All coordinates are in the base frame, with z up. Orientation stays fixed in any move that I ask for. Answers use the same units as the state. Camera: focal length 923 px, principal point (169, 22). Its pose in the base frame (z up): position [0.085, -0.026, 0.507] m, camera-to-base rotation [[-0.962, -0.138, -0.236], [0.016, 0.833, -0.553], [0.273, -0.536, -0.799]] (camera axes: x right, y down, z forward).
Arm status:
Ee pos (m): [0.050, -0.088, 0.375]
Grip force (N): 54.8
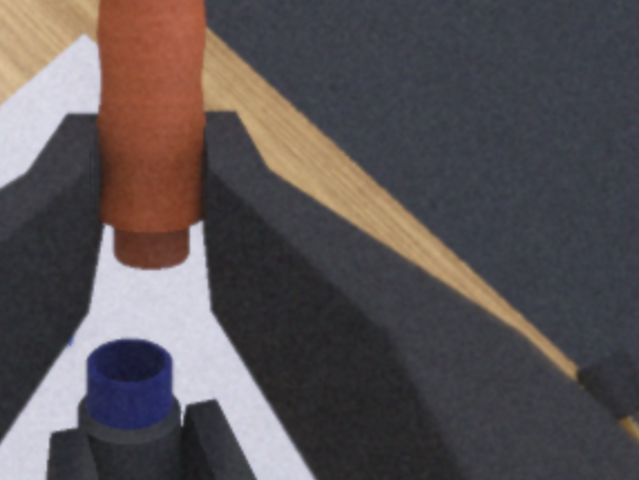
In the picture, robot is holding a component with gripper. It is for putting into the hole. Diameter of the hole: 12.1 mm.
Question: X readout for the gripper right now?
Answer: 0.050
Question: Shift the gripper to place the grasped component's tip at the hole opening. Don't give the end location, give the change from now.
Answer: [-0.002, 0.010, -0.022]
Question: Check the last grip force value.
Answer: 54.8 N
